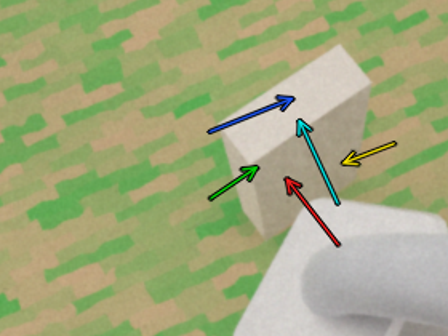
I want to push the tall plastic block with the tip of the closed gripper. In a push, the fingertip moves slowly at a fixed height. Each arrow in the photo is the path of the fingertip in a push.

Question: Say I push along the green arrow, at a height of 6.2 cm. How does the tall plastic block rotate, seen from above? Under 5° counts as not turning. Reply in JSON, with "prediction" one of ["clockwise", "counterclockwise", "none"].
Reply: {"prediction": "none"}
